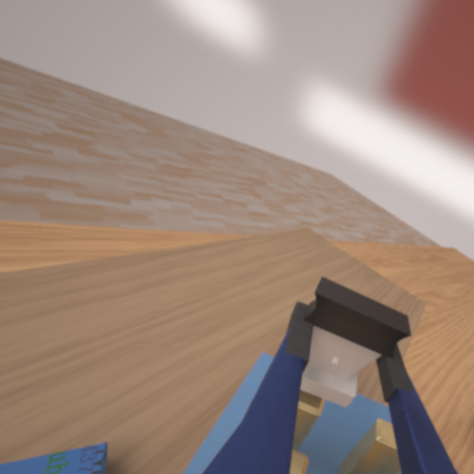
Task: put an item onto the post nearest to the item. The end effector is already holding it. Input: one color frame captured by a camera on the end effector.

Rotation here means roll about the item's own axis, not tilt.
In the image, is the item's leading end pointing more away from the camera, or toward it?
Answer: away
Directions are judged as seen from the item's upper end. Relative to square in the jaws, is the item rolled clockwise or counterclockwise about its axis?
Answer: clockwise
